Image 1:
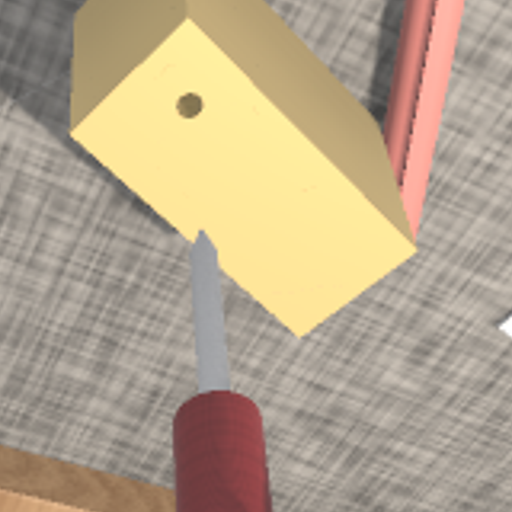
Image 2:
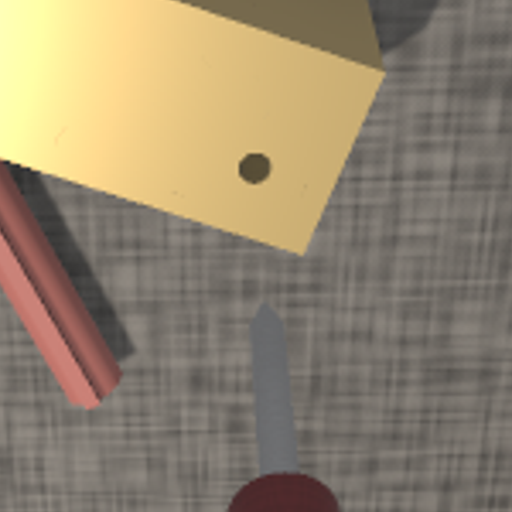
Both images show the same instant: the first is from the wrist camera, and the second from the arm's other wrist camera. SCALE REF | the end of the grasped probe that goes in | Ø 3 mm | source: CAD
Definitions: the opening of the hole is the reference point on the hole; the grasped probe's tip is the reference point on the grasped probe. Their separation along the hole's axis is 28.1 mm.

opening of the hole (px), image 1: x=189, y=105
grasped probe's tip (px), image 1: x=201, y=230
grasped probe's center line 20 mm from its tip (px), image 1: x=210, y=344
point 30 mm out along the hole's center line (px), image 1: x=202, y=239
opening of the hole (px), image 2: x=254, y=168
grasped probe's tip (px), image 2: x=264, y=303
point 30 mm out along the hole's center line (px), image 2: x=265, y=315
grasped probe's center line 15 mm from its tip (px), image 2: x=272, y=394
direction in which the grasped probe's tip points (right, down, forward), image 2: [0.05, -0.63, 0.78]
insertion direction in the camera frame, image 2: [0.06, -0.63, 0.77]
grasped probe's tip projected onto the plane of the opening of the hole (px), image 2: x=254, y=167
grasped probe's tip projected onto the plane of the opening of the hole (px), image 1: x=189, y=106
